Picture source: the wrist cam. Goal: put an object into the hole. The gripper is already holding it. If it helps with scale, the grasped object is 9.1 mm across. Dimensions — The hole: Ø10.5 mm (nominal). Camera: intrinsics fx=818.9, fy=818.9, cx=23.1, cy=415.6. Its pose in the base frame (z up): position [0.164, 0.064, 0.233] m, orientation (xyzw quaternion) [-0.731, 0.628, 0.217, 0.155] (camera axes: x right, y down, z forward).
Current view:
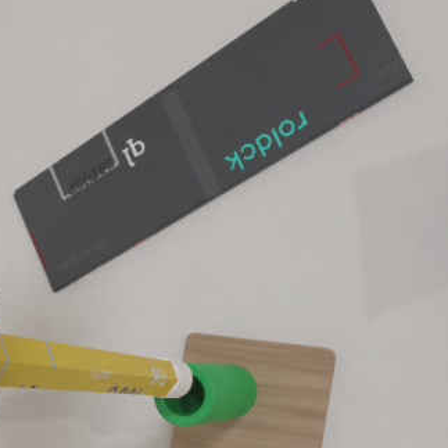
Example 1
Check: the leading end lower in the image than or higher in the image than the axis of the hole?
Higher
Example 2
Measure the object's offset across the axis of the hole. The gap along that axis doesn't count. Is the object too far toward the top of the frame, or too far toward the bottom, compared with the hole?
Too far toward the top
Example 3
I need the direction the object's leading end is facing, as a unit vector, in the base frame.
[-0.04, 0.00, -1.00]
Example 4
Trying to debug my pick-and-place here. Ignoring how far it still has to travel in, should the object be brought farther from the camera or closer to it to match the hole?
Farther
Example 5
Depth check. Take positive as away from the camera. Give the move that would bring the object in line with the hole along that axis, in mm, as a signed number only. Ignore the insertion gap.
+0.6
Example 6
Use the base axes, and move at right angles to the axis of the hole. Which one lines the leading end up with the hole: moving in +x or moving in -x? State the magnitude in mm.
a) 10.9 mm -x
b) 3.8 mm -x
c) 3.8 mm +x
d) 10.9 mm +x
b
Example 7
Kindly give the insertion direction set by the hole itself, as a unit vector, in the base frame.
[0.00, 0.00, -1.00]
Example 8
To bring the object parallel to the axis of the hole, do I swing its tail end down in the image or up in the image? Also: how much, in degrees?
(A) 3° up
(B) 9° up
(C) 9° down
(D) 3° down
D
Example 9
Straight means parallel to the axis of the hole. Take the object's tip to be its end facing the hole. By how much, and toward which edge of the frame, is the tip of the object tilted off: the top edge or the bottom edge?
3° toward the bottom edge
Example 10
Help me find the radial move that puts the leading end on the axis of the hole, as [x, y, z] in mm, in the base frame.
[-3.8, -0.1, 0.0]
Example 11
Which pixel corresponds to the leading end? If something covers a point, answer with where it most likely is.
[175, 379]
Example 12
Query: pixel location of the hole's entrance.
[182, 394]
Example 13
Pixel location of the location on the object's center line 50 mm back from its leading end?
[79, 368]
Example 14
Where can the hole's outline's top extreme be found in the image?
[182, 373]
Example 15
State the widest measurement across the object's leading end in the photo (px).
30 px
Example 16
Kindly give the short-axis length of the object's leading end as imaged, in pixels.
28 px
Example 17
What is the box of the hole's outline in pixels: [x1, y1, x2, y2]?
[162, 373, 203, 416]
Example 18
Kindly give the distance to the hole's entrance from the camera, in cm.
20.3 cm
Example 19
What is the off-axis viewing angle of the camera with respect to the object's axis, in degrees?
20°
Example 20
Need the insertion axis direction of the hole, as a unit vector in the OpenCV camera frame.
[0.51, -0.05, 0.86]
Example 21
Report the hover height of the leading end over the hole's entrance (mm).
6.4 mm
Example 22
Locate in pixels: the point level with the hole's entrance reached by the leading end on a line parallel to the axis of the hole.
[184, 379]
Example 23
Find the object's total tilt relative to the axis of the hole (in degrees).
3°
